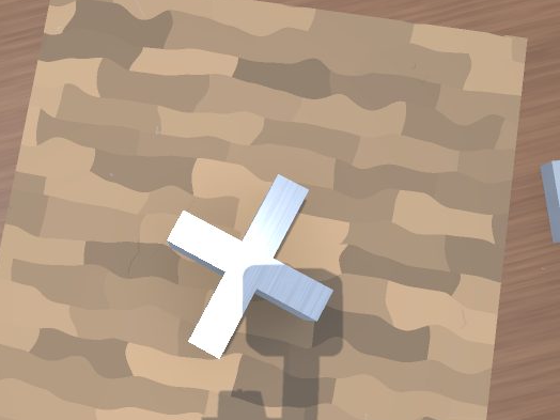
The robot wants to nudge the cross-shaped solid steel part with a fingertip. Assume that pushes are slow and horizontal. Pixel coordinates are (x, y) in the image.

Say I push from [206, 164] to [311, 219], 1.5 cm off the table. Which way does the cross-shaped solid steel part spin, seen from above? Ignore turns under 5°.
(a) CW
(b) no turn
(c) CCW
a

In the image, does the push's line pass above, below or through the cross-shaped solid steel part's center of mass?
Above it
